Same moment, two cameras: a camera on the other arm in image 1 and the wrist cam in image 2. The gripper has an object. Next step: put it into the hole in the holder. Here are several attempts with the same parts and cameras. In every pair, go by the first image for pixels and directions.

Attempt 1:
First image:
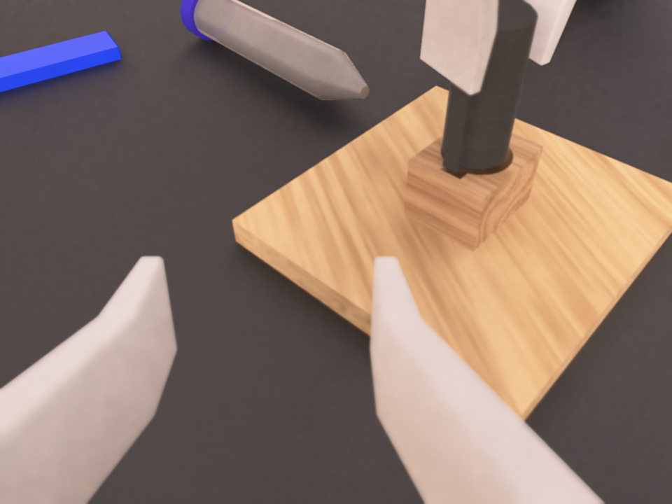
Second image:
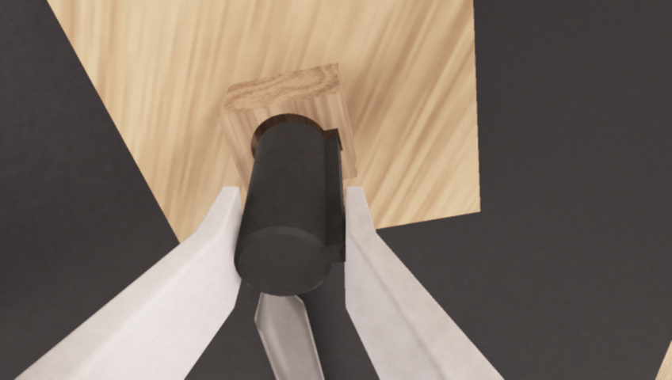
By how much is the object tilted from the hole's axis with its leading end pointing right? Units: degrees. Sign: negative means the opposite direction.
0

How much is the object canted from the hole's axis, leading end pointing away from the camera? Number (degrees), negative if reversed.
0

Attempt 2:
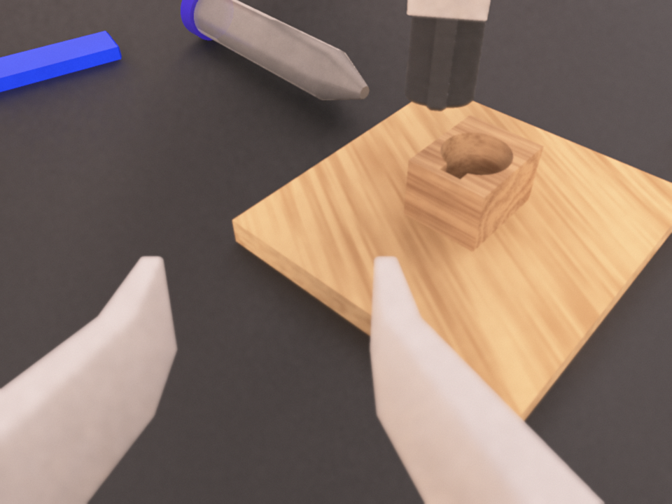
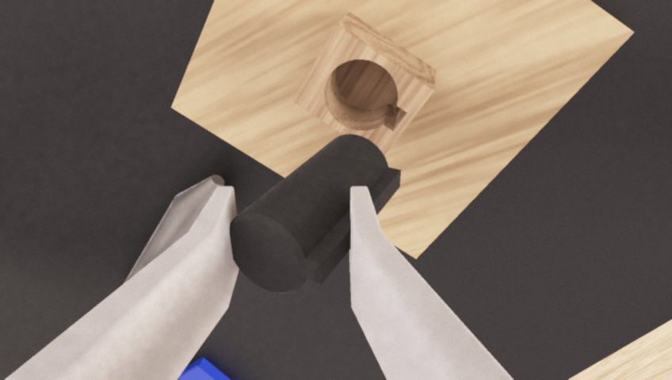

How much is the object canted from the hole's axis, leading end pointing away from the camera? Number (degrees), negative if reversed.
-16

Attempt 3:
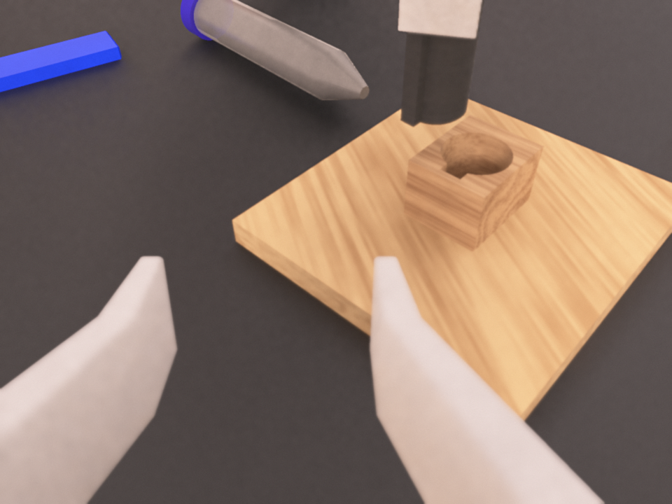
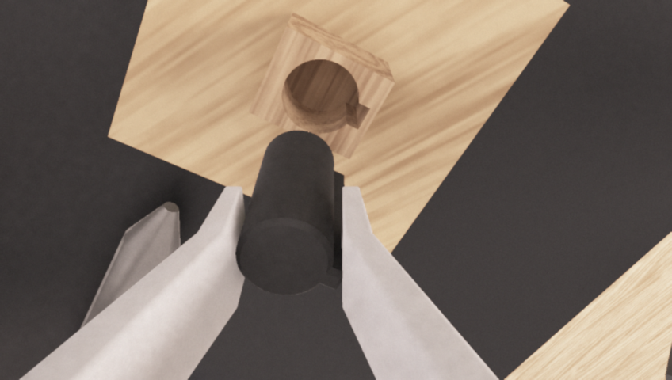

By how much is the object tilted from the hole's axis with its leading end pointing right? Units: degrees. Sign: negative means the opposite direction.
0

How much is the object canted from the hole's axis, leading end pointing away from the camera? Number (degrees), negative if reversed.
0

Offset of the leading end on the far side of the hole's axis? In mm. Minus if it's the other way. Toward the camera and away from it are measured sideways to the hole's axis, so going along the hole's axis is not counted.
7

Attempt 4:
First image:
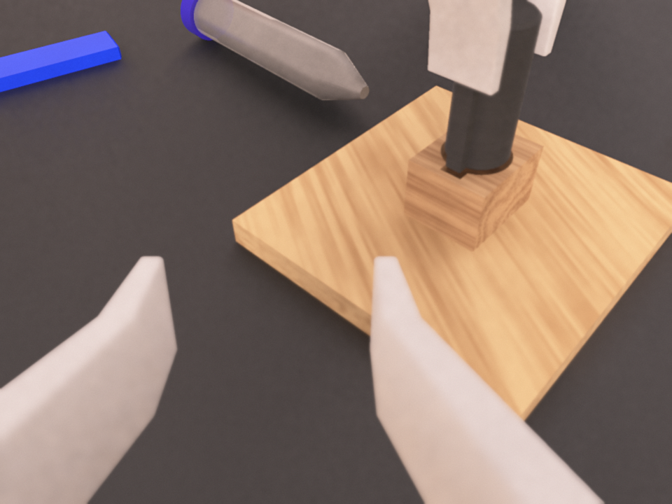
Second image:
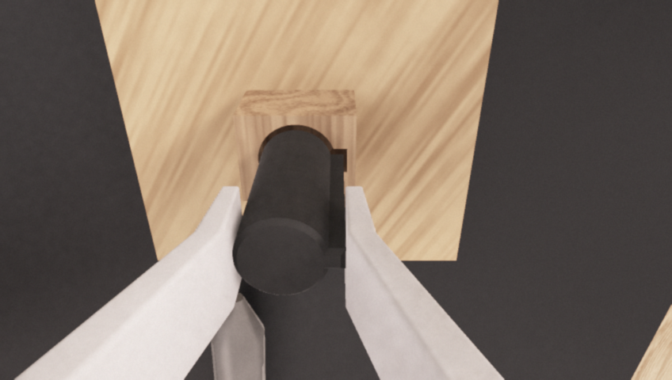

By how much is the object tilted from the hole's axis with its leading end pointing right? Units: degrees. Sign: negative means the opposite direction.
0

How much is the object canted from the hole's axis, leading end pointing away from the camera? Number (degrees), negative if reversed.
0

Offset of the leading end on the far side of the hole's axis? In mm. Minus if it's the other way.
0

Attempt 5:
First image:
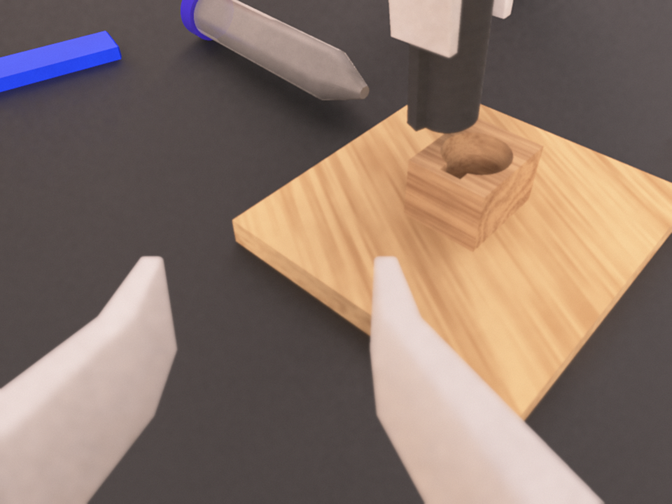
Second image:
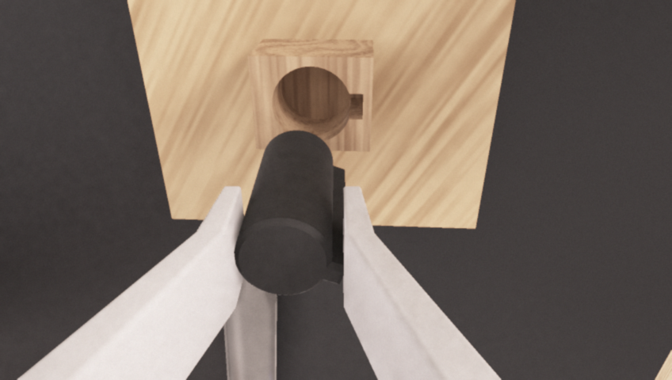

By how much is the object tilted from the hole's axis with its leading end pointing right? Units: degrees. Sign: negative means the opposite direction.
2

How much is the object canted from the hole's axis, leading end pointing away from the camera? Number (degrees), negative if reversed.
3

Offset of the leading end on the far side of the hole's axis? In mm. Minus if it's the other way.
11
